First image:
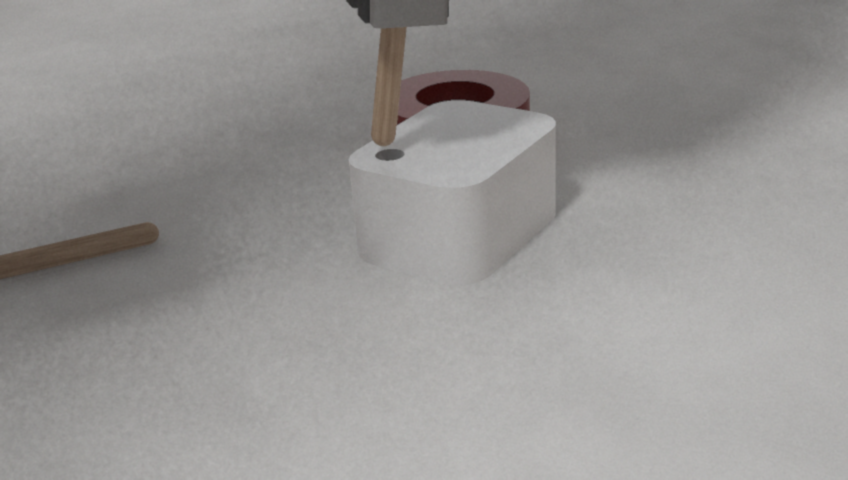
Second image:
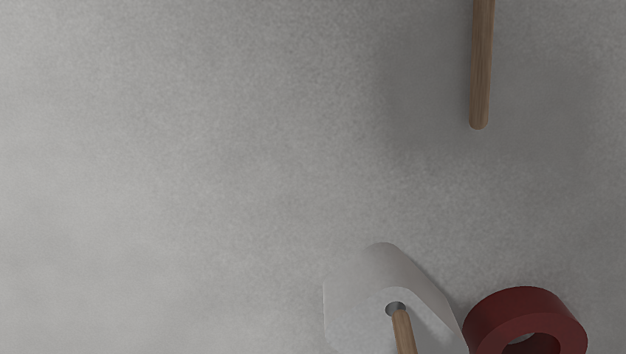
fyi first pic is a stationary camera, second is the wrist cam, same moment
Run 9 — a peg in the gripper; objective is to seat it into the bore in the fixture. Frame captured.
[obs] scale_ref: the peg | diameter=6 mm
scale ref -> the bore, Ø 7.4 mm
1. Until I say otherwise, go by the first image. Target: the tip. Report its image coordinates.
[382, 145]

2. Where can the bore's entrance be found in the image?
[389, 154]

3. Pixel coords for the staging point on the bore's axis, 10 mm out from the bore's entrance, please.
[386, 116]

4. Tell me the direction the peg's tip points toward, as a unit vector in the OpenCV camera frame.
[-0.11, 0.90, 0.43]

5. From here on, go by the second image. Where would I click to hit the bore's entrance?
[395, 309]

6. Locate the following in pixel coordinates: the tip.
[399, 311]

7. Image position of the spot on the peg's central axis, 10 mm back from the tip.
[404, 337]

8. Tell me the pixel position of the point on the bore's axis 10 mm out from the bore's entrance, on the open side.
[401, 331]

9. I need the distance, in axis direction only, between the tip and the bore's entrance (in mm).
2.5

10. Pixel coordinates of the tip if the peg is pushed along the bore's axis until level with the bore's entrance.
[397, 305]

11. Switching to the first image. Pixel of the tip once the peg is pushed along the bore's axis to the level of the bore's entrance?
[383, 154]

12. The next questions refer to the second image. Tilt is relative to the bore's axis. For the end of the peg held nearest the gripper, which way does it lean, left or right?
left

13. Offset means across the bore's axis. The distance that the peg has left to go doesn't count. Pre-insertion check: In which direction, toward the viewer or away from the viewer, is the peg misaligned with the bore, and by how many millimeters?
Toward the viewer, 1.3 mm

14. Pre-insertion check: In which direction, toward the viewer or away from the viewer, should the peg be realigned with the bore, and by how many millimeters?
Away from the viewer, 1.3 mm

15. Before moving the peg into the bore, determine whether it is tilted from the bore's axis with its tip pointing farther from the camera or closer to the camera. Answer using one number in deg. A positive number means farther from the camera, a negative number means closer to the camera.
-9
